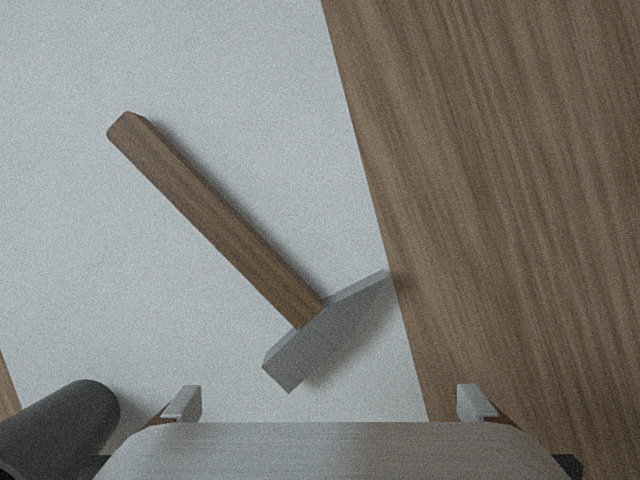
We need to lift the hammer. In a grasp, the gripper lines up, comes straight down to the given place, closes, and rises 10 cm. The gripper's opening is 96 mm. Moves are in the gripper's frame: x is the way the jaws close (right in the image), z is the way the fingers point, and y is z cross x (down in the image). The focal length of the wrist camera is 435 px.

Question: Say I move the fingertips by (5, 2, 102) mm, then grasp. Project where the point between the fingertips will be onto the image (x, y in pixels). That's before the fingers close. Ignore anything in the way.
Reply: (335, 321)

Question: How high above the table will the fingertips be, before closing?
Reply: 12 mm

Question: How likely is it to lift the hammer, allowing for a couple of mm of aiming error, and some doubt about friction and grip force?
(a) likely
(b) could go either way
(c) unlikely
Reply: b
